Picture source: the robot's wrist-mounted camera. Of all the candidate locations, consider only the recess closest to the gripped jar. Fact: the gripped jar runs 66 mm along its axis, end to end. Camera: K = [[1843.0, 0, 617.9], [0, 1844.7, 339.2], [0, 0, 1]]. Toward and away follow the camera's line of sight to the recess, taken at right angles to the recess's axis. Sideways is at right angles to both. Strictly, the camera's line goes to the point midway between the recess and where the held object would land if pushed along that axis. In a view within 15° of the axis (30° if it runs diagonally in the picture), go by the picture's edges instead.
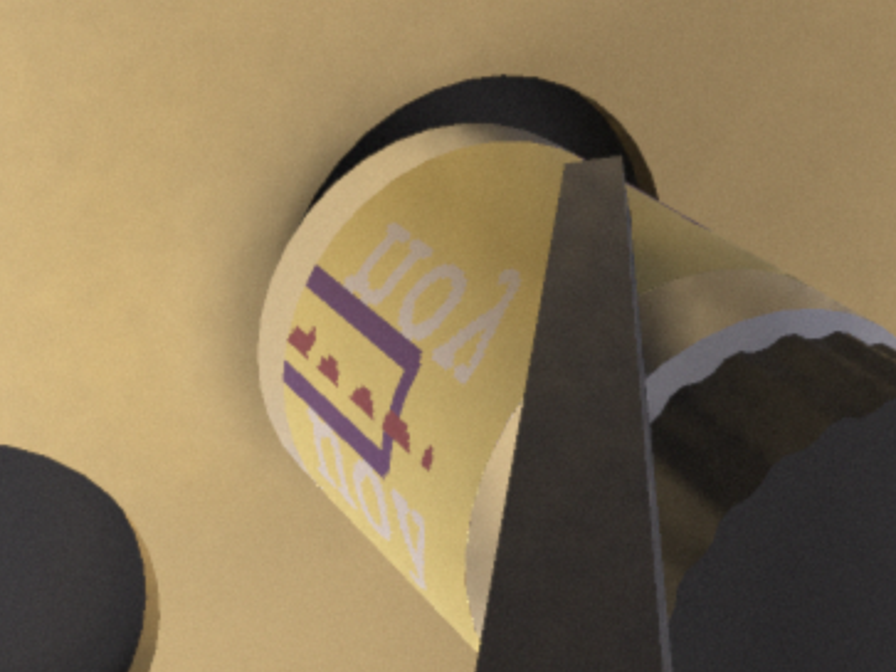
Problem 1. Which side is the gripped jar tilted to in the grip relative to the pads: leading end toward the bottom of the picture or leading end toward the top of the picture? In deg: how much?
0 degrees
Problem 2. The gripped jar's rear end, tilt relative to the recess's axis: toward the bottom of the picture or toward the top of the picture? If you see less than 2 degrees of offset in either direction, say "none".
none
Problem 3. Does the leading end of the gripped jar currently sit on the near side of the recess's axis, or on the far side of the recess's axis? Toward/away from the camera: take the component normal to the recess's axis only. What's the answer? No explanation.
Near side
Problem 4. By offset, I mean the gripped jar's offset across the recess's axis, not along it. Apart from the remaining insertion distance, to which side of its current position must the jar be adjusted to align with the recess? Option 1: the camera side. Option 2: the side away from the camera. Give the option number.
2
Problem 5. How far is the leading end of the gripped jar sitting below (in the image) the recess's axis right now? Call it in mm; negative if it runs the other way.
5
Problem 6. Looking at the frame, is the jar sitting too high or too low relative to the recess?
Too low
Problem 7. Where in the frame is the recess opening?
(482, 286)
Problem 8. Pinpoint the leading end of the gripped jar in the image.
(442, 315)
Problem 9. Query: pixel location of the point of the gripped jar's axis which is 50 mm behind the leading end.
(735, 541)
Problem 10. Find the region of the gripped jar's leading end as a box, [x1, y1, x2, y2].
[271, 138, 599, 482]
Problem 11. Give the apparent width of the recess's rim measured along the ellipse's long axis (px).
433 px
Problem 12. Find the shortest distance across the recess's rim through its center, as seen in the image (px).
353 px
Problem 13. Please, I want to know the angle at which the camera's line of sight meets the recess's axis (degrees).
36 degrees
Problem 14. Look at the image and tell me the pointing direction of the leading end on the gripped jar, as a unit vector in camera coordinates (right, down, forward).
[-0.53, -0.36, 0.77]
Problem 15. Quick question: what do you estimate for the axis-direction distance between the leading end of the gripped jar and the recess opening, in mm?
2 mm
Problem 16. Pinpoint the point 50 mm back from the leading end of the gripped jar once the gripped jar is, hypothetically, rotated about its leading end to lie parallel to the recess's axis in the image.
(735, 541)
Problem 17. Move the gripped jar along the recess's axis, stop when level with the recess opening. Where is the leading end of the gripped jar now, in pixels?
(432, 307)
